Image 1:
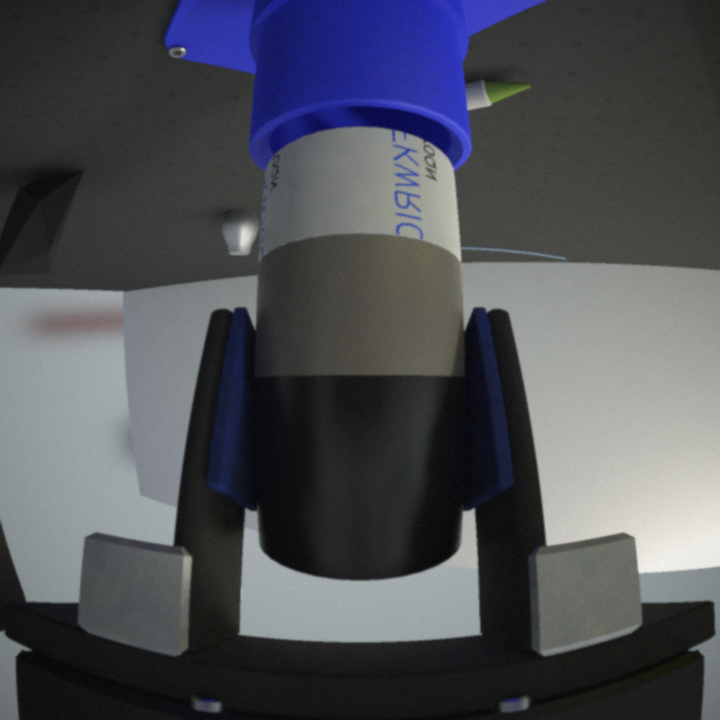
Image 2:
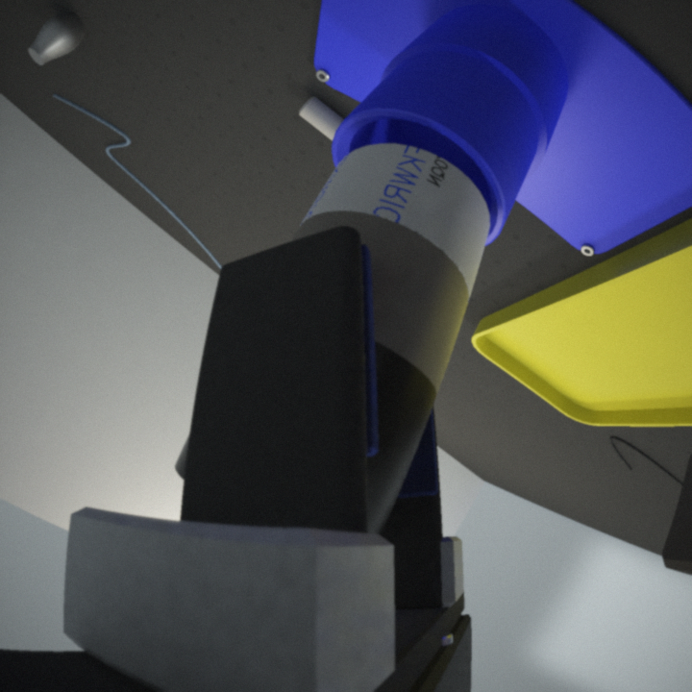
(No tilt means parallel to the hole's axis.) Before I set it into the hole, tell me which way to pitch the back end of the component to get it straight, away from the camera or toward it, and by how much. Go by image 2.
Away from the camera by 6°
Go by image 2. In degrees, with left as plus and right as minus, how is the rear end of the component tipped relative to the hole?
-7°
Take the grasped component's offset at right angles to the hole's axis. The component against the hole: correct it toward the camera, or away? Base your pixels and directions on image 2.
away
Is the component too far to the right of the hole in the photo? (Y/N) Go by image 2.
Y
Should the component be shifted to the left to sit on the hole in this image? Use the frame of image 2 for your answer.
Yes
